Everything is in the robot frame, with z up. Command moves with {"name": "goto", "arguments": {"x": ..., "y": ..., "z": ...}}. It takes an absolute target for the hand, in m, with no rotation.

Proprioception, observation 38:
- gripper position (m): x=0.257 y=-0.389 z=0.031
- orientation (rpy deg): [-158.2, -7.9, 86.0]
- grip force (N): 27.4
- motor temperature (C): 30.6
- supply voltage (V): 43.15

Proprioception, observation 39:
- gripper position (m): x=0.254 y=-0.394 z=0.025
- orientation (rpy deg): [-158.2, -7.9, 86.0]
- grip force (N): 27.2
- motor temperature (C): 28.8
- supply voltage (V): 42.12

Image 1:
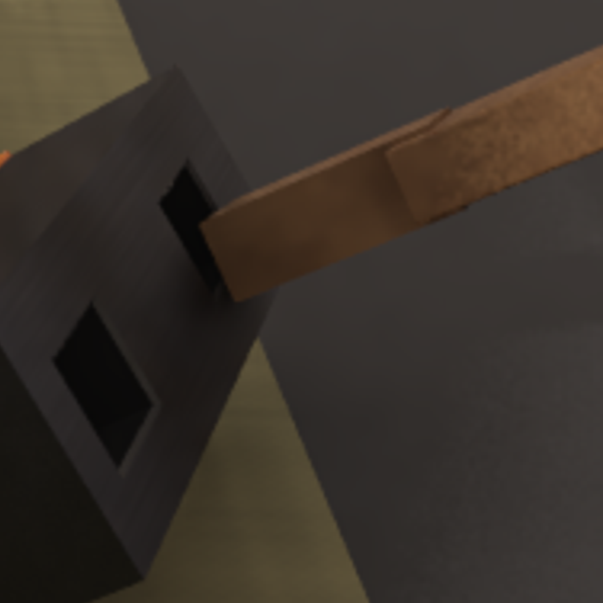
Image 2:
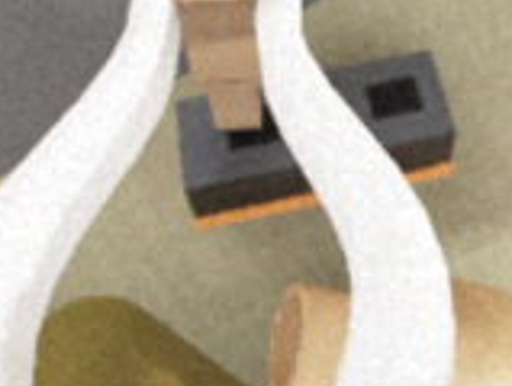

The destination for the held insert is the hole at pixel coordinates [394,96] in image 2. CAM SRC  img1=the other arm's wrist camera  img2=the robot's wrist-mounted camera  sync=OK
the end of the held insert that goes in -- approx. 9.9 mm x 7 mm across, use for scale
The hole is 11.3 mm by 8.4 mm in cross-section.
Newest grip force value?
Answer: 27.2 N

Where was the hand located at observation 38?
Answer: x=0.257 y=-0.389 z=0.031
